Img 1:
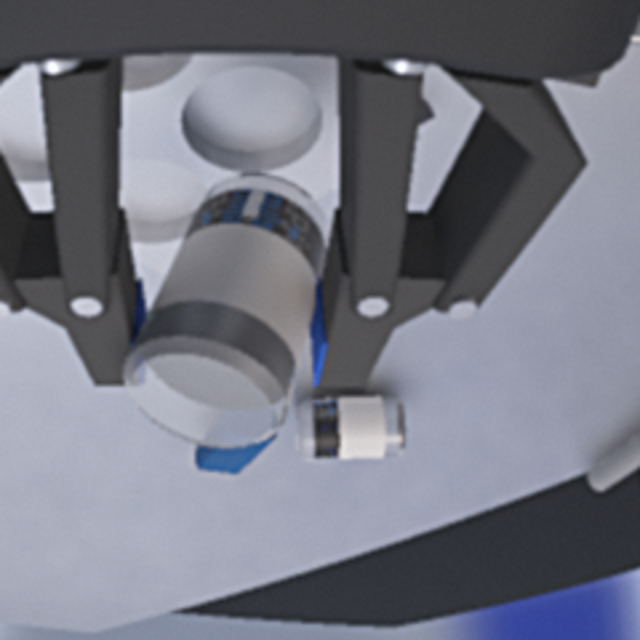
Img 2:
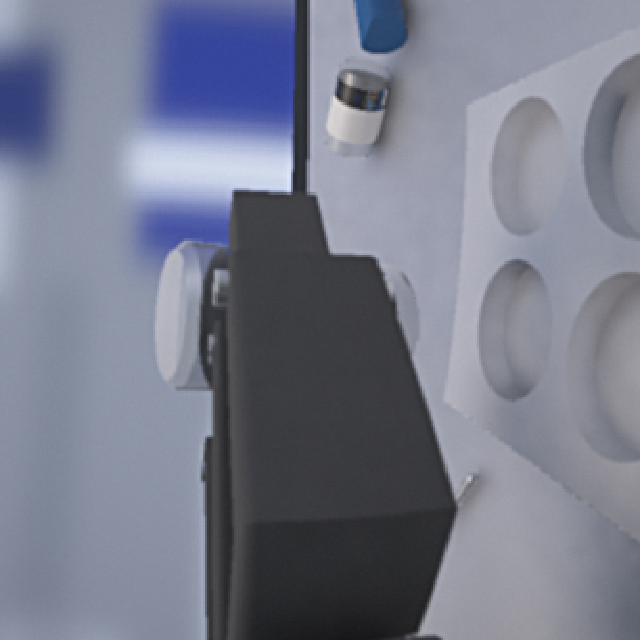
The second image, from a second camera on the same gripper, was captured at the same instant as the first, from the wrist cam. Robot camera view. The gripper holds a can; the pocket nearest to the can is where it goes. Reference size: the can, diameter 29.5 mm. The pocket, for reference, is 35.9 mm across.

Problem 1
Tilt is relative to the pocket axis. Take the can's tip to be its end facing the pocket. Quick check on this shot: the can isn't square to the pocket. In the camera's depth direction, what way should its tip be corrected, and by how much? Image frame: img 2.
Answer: Toward the camera, 17.5°

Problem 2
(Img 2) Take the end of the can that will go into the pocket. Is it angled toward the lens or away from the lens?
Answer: Away from the lens

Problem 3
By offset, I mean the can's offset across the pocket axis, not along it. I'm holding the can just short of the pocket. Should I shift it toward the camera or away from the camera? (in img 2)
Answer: I should shift it toward the camera.

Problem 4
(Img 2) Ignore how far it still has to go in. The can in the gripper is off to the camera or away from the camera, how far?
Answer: Away from the camera, 2.1 mm.

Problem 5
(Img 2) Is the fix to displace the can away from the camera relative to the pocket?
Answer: No
